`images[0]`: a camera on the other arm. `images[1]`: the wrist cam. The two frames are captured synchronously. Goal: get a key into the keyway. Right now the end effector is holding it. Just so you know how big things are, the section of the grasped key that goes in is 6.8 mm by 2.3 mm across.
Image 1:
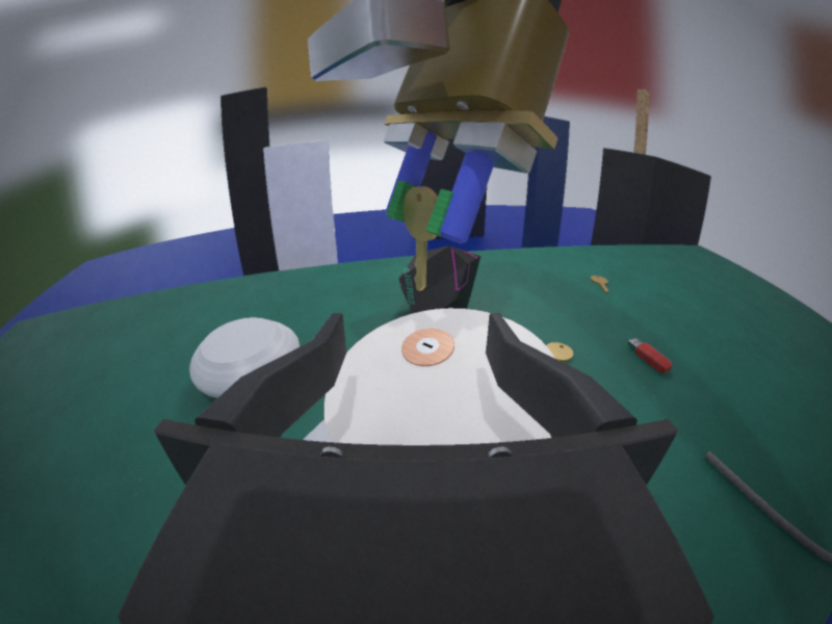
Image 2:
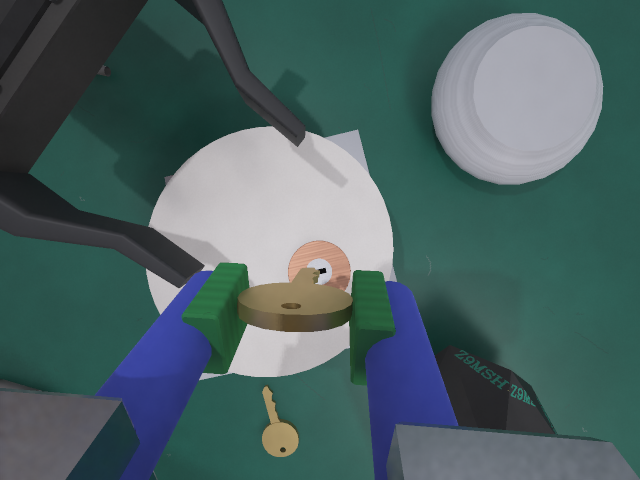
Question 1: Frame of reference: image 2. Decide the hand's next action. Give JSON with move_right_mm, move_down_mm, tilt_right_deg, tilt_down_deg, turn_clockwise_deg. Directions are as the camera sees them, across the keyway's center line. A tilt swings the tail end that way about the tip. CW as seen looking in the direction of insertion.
{"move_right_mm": -0.1, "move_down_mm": 0.0, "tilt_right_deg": -1, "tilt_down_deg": -12, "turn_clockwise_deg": -16}

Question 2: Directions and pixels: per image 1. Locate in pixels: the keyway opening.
(427, 345)

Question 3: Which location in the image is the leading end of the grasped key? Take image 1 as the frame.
(419, 289)

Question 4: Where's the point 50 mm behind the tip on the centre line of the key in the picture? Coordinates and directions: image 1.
(422, 189)

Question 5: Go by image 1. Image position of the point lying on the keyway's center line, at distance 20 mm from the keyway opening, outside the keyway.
(423, 318)

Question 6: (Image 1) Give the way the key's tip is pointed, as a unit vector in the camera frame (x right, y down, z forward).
[-0.02, 0.86, 0.50]

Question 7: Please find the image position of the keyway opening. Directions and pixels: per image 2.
(319, 271)

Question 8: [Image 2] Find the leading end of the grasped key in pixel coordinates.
(311, 270)

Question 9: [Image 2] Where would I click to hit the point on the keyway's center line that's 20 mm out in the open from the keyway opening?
(315, 271)

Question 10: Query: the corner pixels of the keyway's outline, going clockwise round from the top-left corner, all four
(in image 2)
(311, 270), (325, 267), (326, 272), (312, 275)

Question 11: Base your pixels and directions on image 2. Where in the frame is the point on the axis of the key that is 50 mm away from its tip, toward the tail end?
(287, 320)

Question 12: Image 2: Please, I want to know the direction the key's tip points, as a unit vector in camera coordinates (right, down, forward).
[0.06, -0.08, 0.99]

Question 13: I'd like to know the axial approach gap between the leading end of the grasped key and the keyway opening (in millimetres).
38.6 mm

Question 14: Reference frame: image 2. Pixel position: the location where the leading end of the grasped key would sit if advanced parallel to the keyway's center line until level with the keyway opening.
(319, 271)

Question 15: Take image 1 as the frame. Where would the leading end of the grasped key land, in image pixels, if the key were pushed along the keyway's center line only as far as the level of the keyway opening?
(427, 345)
